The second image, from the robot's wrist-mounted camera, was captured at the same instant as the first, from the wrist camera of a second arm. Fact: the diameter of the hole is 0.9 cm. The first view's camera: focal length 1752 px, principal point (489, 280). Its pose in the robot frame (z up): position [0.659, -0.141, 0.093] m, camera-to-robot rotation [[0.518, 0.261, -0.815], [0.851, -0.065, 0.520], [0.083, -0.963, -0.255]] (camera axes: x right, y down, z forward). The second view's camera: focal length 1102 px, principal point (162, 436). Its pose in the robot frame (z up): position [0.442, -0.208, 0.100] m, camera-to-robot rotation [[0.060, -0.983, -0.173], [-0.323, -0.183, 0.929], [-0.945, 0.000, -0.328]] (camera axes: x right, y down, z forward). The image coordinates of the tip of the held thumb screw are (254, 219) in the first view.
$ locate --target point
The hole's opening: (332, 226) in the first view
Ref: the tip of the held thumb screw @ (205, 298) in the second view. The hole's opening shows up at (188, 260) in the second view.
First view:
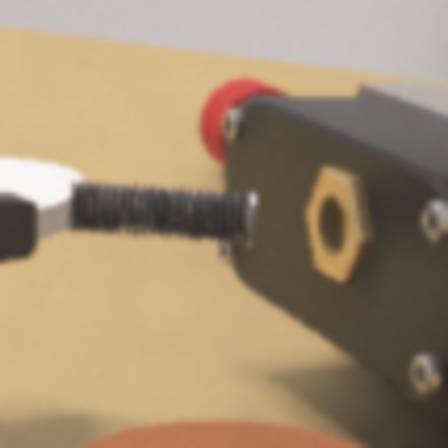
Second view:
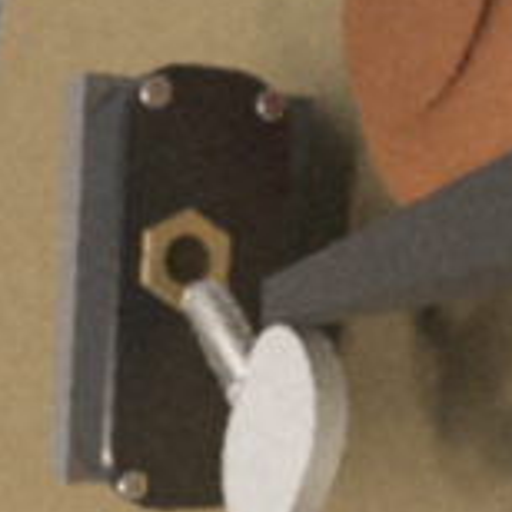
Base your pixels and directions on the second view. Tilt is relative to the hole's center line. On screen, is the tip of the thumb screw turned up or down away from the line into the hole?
up
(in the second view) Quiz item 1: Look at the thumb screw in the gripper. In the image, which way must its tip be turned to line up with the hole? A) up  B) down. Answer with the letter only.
B
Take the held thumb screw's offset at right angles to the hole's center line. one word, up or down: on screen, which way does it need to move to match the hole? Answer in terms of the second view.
up
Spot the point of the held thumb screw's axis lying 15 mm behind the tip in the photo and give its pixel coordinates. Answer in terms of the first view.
(148, 211)
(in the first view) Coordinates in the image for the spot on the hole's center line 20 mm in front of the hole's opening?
(201, 233)
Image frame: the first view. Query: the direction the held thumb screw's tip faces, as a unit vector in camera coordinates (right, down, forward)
[0.99, 0.07, 0.07]
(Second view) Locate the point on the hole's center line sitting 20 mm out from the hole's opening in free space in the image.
(233, 264)
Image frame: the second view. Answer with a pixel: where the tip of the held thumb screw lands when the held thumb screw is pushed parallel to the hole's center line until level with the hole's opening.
(185, 294)
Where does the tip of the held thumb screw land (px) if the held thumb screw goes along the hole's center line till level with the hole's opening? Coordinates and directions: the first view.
(314, 216)
